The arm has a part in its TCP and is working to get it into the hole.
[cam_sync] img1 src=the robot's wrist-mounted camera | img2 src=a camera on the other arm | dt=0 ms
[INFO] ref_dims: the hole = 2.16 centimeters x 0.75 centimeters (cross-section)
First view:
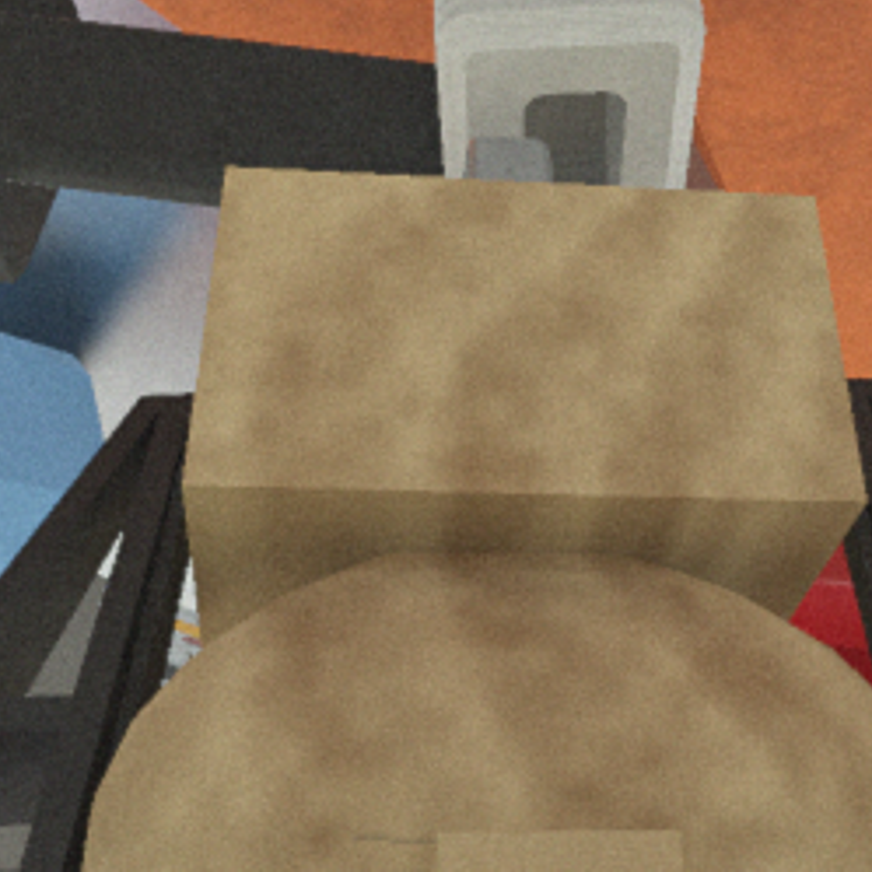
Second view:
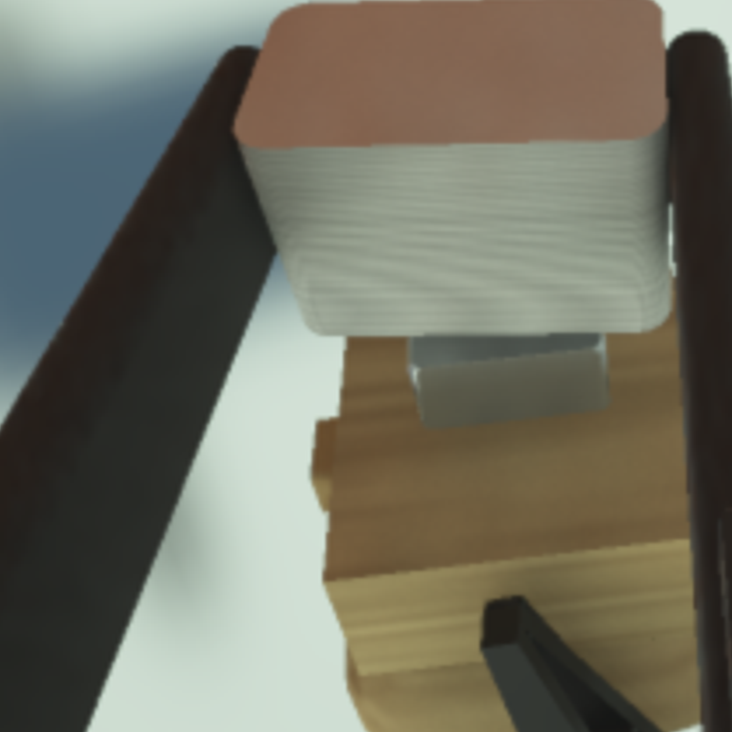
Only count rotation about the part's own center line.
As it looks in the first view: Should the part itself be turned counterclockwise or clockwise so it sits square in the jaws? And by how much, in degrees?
Counterclockwise, 7°

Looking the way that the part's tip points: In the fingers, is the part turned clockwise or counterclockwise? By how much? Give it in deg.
Clockwise, 7°

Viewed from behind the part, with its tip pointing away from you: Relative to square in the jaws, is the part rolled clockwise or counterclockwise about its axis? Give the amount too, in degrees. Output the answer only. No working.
Clockwise, 7°

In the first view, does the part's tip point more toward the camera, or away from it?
Away

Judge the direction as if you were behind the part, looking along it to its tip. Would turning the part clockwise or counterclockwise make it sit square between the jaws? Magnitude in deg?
Counterclockwise, 7°
